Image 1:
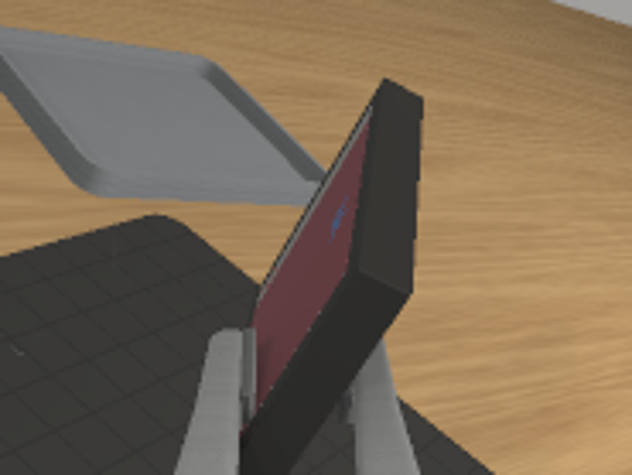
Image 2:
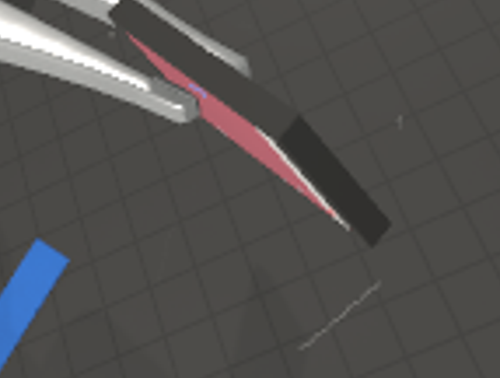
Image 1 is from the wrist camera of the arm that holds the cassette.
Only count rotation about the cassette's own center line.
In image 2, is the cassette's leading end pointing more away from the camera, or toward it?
toward
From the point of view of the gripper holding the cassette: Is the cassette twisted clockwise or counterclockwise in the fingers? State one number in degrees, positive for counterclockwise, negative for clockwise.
-27
